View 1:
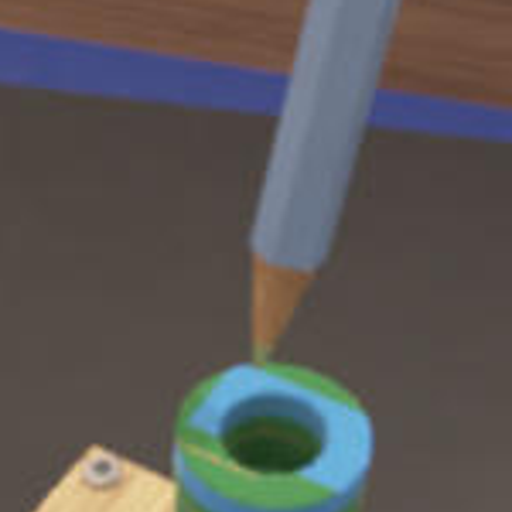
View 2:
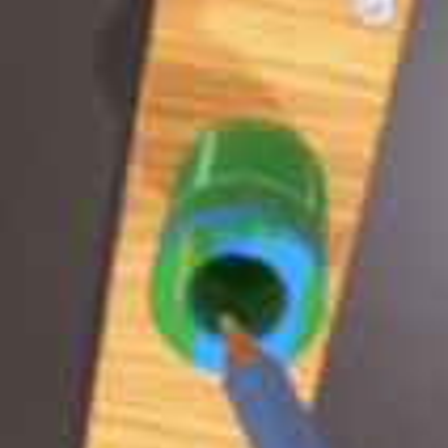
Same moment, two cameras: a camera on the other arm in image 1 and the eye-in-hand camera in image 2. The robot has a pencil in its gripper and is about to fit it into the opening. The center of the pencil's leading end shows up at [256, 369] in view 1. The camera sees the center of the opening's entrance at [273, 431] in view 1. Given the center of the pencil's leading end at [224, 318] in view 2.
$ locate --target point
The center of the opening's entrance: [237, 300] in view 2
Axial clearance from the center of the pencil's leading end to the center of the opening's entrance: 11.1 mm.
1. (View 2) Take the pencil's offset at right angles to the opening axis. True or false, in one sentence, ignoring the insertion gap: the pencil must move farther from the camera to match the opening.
True, it must move farther from the camera.
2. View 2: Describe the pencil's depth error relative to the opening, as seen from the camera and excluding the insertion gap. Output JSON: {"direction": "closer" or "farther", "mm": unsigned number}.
{"direction": "closer", "mm": 2.5}
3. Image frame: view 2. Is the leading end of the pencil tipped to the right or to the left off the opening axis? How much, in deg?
17 degrees left
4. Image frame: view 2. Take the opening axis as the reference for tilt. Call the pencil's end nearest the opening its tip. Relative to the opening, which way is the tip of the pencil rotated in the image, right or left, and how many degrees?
Left, 17 degrees
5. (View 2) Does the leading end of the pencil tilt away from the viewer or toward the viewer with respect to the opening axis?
Toward
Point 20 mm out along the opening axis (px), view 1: [285, 316]
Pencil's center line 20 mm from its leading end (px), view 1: [296, 221]
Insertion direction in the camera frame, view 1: [0.02, 0.66, 0.75]
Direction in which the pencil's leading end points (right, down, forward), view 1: [-0.16, 0.81, 0.56]
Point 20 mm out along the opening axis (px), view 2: [229, 366]
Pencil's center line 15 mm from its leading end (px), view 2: [253, 378]
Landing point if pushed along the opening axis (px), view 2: [229, 283]
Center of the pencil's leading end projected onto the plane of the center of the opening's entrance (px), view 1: [251, 431]
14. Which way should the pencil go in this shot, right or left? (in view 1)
It should go right.
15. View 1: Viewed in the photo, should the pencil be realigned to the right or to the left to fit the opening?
Right
